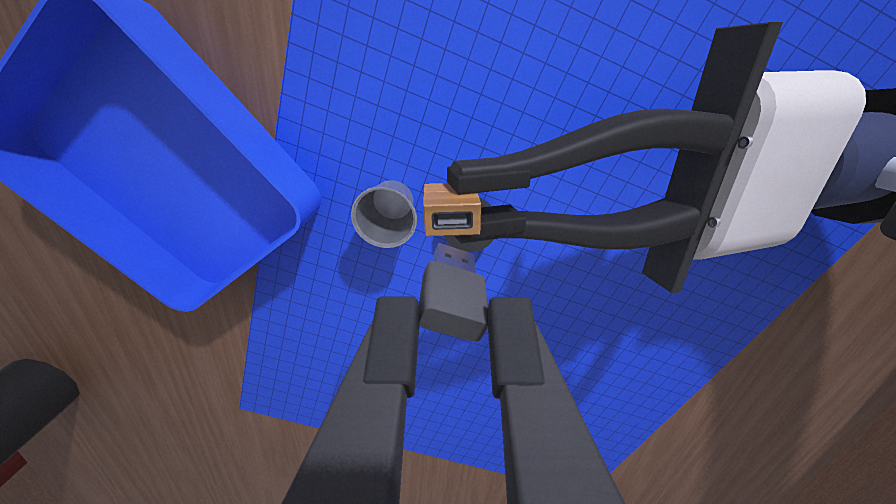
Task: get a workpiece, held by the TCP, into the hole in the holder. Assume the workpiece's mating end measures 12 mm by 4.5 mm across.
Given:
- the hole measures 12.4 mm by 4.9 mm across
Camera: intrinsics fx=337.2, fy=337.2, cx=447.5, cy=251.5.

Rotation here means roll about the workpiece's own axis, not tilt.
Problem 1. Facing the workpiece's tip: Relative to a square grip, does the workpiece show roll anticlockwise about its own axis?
yes
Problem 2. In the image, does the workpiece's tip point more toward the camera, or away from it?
away
